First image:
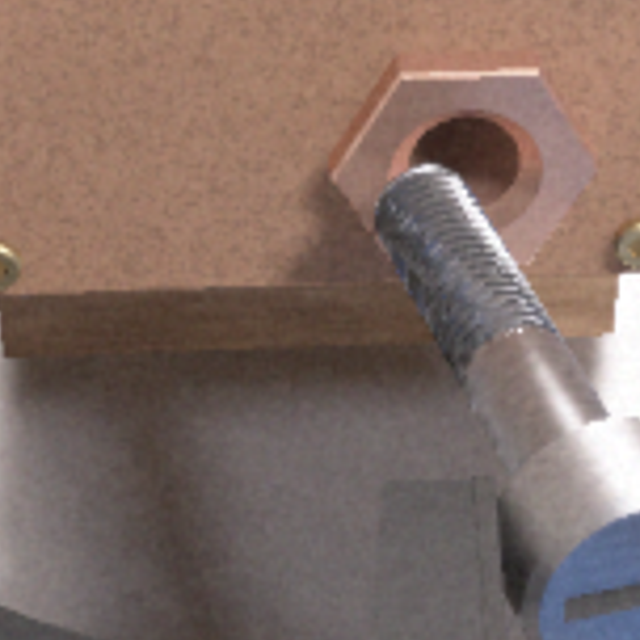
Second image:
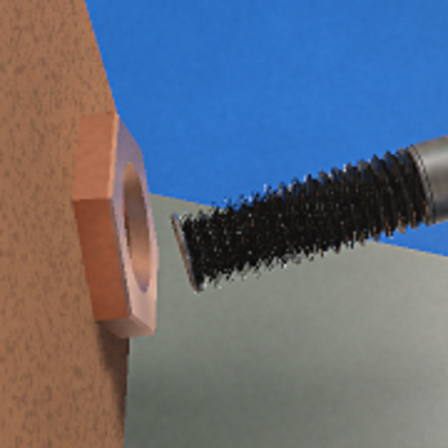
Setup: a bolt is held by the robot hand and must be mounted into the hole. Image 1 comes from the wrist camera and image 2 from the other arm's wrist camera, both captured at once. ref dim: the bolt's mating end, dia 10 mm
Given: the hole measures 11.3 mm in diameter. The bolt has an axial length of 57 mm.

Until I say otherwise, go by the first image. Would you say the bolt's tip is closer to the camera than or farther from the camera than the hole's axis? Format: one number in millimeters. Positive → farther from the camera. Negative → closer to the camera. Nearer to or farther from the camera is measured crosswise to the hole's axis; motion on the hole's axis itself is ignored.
-0.8
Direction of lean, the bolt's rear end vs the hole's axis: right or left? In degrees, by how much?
13 degrees right
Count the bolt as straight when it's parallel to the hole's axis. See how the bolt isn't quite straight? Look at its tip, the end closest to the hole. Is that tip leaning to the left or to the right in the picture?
Left
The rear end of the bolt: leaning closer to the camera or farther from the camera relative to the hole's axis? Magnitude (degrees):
1 degree closer
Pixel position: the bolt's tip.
(421, 207)
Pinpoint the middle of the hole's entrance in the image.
(466, 175)
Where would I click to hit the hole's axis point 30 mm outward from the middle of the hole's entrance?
(500, 365)
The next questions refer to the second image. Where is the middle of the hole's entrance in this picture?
(137, 227)
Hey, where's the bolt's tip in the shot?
(182, 254)
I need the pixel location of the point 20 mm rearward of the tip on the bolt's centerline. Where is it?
(350, 205)
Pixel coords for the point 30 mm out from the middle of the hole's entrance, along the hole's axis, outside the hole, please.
(395, 203)
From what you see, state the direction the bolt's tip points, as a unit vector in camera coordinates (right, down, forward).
[-0.95, 0.29, -0.14]
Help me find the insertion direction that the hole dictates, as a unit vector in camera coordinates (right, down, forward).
[-0.99, 0.10, -0.04]
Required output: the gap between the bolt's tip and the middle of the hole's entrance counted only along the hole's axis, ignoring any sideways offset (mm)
5.3
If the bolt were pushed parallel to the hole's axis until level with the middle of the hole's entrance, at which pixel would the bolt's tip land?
(135, 259)
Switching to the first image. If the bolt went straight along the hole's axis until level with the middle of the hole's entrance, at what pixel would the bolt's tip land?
(416, 177)
